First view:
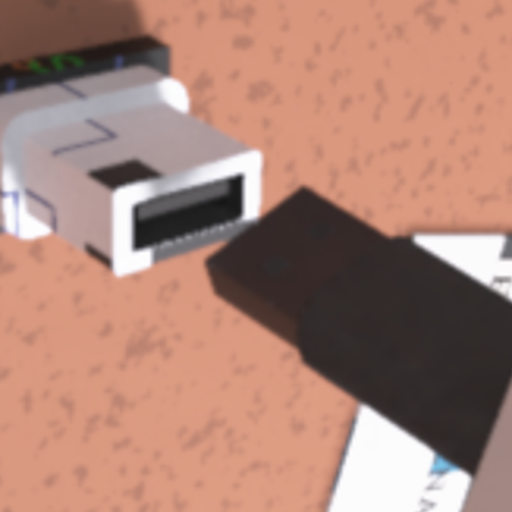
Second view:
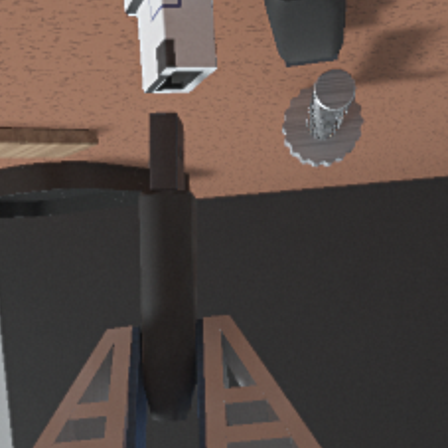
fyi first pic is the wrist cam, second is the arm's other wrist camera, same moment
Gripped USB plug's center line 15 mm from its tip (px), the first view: x=379, y=315
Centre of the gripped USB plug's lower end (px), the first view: x=258, y=238
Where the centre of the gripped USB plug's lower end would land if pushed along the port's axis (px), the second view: x=164, y=86
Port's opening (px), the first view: x=189, y=211
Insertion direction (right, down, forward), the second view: [-0.08, -0.99, -0.11]
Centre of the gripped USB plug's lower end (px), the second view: x=167, y=118

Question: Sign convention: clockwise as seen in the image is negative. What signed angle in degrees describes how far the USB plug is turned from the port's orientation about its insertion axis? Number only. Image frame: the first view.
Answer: 21.2

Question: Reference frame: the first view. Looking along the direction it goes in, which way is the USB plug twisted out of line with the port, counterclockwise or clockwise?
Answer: It's twisted 21.2° counterclockwise out of line.
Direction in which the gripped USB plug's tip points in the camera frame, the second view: [-0.02, -0.99, -0.13]
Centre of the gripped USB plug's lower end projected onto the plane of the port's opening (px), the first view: x=221, y=216
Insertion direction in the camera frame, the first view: [-0.75, -0.44, 0.49]

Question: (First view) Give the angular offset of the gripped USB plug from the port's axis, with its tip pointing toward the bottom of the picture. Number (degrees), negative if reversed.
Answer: -1.6

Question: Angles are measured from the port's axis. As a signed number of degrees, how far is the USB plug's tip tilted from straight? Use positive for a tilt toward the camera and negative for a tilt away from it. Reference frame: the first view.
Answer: +3.4°

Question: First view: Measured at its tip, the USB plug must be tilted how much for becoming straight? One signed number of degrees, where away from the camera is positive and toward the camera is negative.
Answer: +3.4°
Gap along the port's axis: 5 mm
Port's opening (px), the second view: x=178, y=81
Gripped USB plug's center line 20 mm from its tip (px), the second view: x=168, y=242
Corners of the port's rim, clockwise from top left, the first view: x=130, y=203, x=246, y=170, x=244, y=219, x=130, y=255

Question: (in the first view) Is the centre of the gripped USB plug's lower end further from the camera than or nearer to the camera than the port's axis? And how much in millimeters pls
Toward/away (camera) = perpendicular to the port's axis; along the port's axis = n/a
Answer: 4 mm further

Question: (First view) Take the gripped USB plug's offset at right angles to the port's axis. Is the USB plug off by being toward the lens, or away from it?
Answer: Away from the lens, 4 mm.
